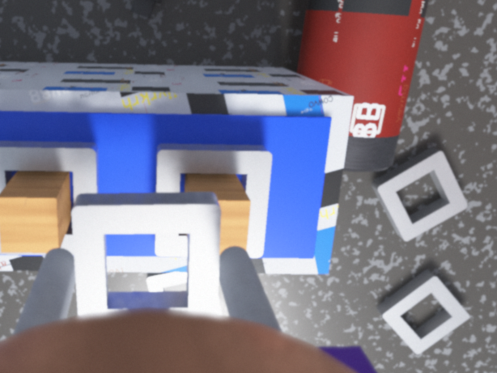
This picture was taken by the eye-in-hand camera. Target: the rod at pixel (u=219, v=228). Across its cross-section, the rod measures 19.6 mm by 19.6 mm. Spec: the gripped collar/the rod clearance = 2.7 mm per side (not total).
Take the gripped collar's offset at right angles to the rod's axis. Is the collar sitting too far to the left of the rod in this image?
Yes
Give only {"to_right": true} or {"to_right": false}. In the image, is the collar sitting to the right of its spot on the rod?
{"to_right": false}
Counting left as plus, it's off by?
25 mm
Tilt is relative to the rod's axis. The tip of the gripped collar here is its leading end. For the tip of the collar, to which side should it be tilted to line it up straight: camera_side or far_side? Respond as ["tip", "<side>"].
["tip", "far_side"]
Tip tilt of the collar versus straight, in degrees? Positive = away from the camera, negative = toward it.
-3°
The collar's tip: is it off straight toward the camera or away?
Toward, by 3°.
